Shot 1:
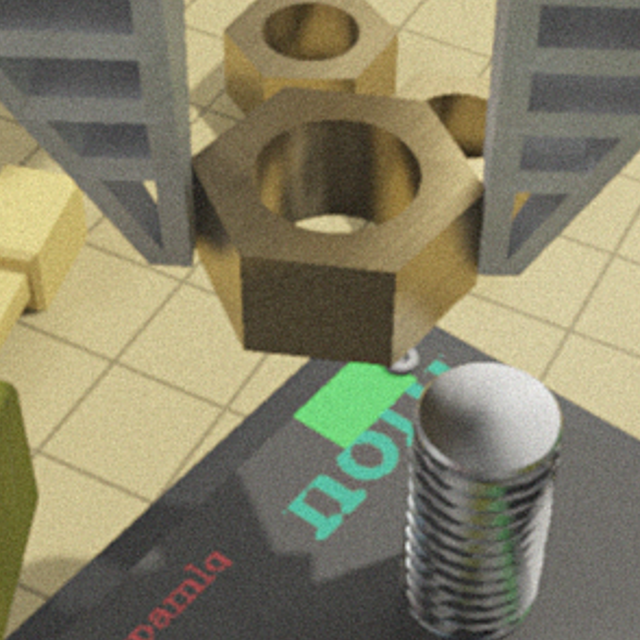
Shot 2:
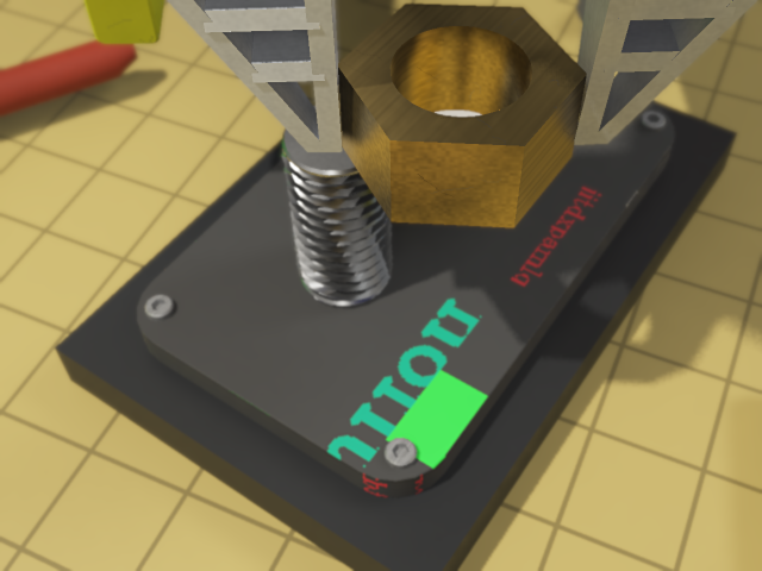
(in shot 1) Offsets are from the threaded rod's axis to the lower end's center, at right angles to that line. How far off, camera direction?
11.8 mm too far from the camera.
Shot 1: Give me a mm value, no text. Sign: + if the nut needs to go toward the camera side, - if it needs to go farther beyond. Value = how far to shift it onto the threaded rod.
11.8
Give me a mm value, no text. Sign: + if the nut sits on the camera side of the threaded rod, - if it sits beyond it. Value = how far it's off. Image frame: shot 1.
-11.8
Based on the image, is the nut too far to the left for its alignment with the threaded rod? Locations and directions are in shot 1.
Yes
